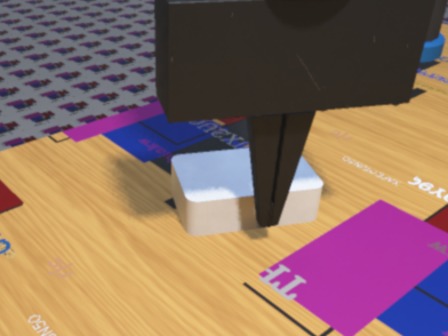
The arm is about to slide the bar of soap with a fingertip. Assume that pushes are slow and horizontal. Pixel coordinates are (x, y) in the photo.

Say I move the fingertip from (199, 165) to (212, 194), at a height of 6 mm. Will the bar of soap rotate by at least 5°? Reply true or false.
true
